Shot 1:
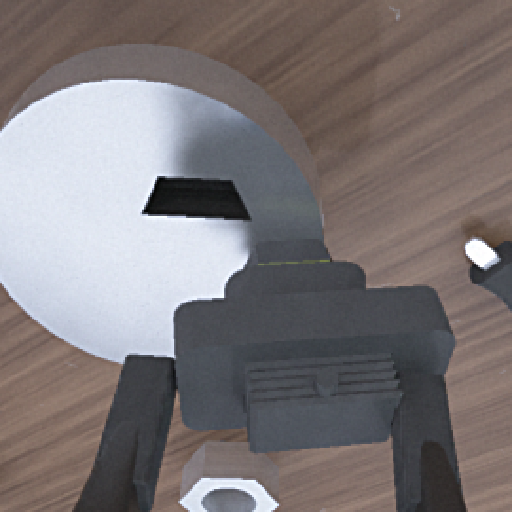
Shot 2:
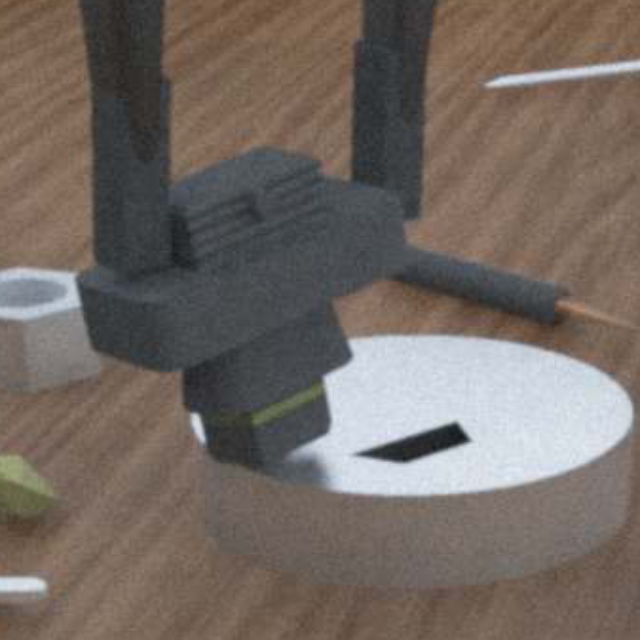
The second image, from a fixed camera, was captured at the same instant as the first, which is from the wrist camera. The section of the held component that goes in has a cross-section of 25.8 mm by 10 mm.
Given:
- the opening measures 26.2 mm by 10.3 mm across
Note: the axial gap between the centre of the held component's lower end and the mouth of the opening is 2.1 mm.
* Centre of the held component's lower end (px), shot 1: (287, 254)
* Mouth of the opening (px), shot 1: (195, 198)
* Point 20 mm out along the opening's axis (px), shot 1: (187, 251)
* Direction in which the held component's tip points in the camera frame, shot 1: [-0.14, -0.79, 0.60]
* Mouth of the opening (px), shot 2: (421, 445)
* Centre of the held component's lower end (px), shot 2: (282, 444)
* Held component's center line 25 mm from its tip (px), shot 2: (256, 317)
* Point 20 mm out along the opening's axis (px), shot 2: (419, 342)
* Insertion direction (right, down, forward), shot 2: [0.00, 0.93, 0.38]
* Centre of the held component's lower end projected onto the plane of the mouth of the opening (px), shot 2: (283, 455)
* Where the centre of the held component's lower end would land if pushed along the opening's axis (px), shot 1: (287, 249)
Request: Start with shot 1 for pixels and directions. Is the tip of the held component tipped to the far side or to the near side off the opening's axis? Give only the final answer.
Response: Near side
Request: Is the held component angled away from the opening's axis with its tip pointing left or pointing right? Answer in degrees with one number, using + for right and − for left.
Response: -9
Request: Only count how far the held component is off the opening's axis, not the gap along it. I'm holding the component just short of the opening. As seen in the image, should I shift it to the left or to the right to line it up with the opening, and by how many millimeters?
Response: To the left, 22.4 mm
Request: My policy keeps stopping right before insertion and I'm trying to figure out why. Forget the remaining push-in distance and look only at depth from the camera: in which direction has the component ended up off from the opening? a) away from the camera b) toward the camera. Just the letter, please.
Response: a
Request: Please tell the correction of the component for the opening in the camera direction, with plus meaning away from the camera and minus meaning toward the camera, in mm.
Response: -11.7 mm
